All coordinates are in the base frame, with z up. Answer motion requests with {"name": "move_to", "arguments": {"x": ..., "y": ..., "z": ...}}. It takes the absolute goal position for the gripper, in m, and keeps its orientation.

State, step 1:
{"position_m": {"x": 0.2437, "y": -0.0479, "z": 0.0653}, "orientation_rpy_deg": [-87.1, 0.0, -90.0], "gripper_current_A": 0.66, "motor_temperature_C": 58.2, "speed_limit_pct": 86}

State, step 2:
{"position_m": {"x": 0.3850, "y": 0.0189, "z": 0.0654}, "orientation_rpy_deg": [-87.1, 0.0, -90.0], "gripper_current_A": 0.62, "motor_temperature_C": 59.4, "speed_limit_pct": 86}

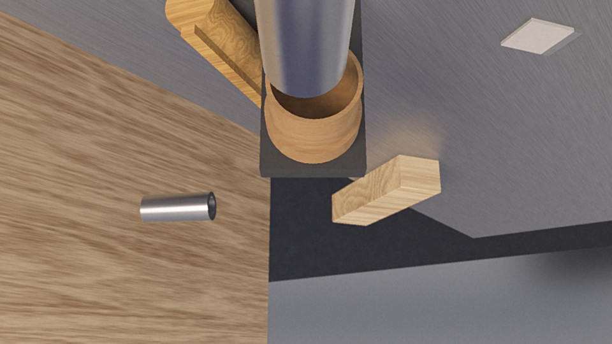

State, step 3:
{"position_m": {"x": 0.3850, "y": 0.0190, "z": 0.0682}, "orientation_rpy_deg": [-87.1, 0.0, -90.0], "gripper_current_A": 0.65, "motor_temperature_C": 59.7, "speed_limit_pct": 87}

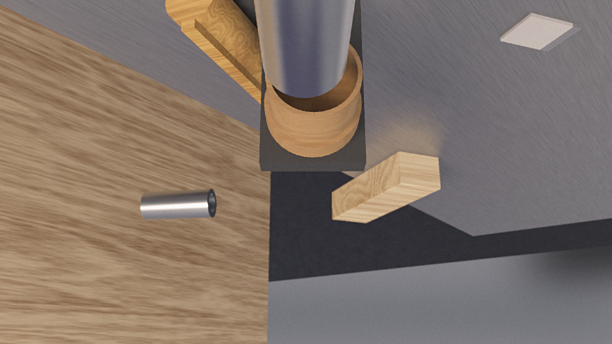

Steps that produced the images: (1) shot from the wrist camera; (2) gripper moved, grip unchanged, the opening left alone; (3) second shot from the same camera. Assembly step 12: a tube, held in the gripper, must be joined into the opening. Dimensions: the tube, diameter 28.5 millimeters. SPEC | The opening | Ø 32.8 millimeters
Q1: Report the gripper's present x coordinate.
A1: 0.3850
